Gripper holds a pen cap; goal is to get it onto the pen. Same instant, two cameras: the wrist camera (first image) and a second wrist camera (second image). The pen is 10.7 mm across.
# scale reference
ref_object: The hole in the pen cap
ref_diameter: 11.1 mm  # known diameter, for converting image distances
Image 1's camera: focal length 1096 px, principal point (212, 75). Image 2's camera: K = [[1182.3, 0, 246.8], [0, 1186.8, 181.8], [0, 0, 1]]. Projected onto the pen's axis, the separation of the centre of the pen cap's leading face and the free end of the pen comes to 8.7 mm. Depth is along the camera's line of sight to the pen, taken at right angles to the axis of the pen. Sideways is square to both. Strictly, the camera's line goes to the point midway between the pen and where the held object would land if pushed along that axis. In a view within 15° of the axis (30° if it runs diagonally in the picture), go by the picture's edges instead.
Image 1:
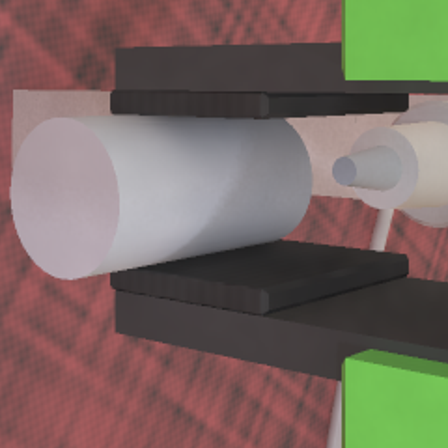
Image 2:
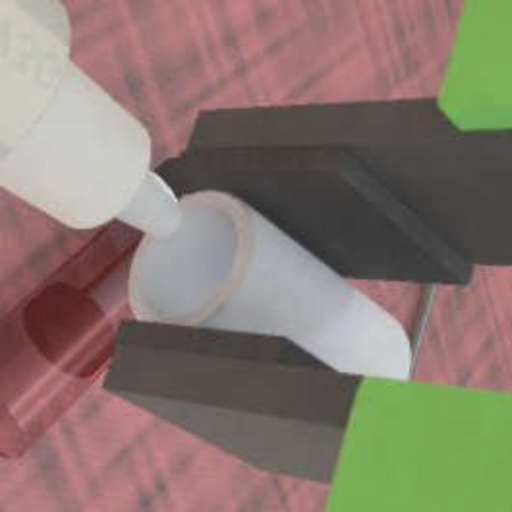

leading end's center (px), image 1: (259, 175)
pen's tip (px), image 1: (344, 171)
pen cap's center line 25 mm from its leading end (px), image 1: (90, 195)
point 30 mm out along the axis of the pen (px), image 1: (160, 185)
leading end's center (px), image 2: (187, 259)
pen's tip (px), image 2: (166, 220)
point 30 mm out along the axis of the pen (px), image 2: (354, 359)
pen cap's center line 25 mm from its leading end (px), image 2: (334, 358)
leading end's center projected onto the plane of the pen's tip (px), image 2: (125, 215)
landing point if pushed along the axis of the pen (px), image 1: (306, 172)
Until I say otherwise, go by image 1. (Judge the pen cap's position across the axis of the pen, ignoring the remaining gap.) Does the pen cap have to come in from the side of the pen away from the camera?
Yes
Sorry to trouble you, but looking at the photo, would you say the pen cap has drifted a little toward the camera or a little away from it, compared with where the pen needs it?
away
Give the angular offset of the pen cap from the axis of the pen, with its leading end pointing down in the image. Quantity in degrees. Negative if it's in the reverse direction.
-1
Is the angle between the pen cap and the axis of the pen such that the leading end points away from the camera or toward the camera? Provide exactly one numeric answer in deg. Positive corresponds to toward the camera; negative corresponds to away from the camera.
0
